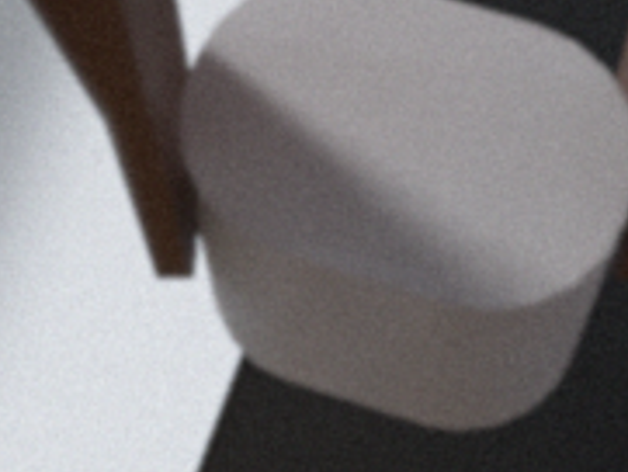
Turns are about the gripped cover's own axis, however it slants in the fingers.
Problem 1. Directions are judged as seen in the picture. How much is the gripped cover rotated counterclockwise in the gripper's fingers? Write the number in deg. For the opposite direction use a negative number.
-19
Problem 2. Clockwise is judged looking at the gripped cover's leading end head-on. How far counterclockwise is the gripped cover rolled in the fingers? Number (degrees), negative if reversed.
19
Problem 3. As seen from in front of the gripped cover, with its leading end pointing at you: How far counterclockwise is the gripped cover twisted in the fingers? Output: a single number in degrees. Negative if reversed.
19
